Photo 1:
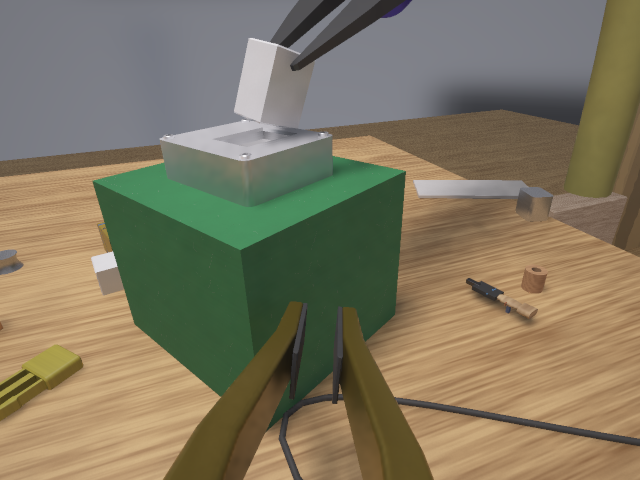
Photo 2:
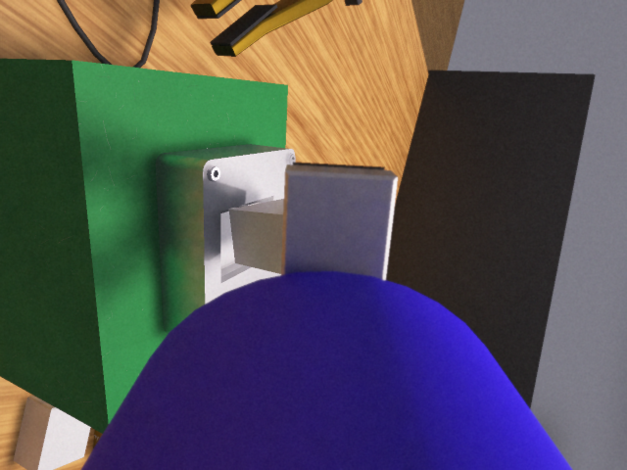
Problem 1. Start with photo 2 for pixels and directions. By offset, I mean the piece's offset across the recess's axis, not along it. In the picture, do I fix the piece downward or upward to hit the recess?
Fix it downward in the picture.
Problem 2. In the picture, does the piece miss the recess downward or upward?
It misses upward in the picture.
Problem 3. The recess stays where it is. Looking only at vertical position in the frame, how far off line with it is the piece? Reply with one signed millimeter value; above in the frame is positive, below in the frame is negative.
+4.6 mm
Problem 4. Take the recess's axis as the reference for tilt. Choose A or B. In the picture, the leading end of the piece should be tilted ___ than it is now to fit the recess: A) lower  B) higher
B
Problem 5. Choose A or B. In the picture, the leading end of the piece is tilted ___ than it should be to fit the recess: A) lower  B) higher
A
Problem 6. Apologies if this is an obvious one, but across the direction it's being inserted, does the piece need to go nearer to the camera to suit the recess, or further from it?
further
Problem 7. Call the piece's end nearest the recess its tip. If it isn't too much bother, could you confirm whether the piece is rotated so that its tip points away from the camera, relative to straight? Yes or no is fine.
Yes
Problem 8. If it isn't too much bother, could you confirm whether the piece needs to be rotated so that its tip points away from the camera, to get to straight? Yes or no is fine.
No
